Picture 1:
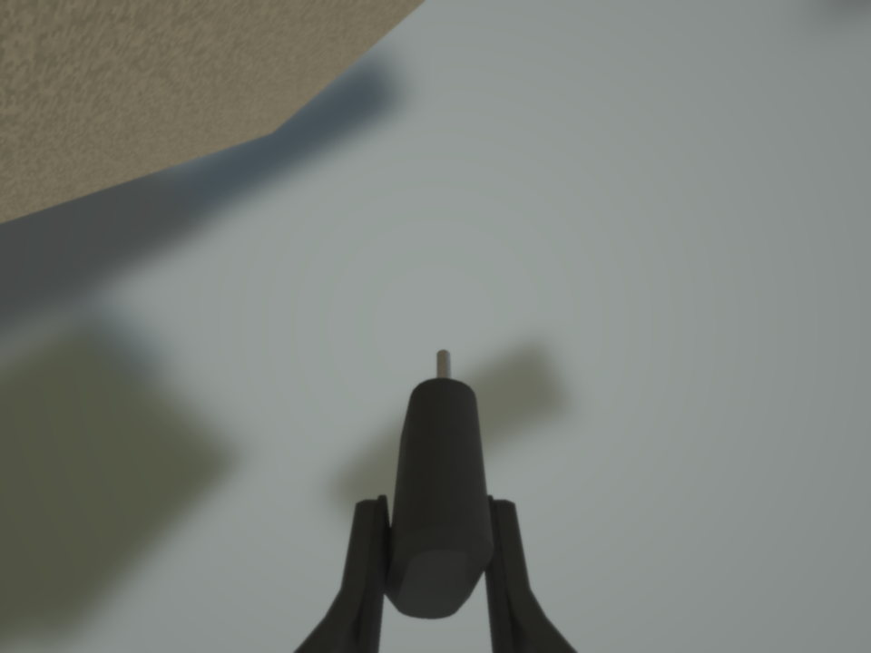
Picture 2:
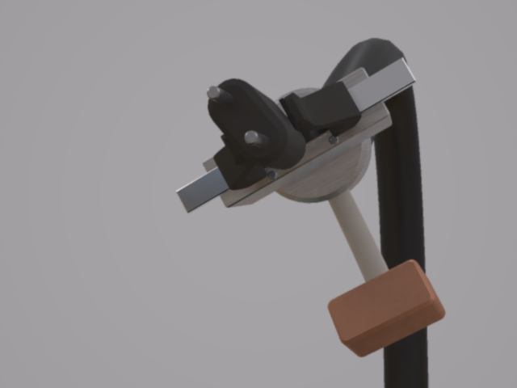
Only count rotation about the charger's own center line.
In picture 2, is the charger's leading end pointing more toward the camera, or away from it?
toward
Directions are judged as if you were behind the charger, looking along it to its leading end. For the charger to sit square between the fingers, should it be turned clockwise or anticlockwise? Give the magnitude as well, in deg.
anticlockwise, 12°
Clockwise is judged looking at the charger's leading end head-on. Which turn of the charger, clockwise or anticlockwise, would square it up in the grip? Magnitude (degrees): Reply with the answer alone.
clockwise, 12°
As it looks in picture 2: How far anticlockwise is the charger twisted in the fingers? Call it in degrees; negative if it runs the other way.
12
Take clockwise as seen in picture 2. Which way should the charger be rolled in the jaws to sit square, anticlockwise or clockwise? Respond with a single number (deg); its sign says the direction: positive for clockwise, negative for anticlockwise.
12
